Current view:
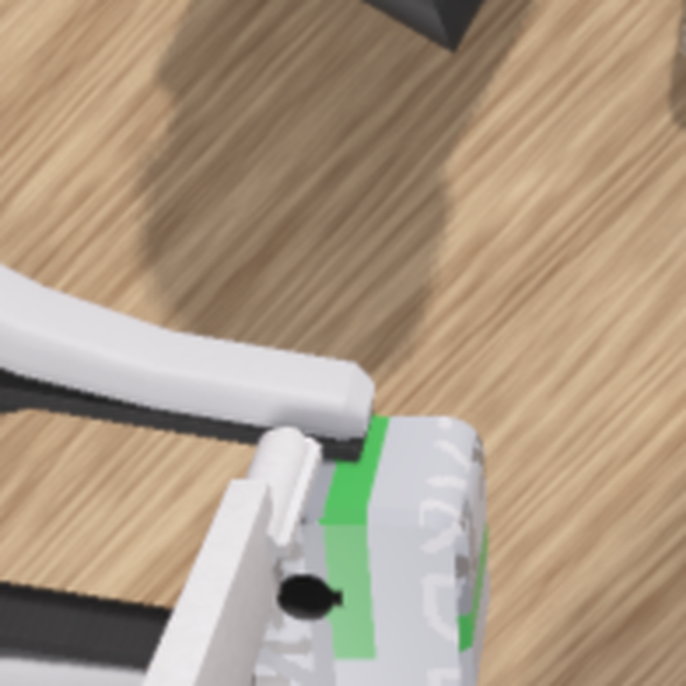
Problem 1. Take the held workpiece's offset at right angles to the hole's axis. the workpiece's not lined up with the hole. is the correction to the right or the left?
to the right
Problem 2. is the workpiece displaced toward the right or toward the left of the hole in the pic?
toward the left
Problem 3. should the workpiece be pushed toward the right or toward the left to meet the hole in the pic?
toward the right
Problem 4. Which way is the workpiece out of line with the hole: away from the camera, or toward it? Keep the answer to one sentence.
It is out of line toward the camera.
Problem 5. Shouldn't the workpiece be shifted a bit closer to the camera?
No
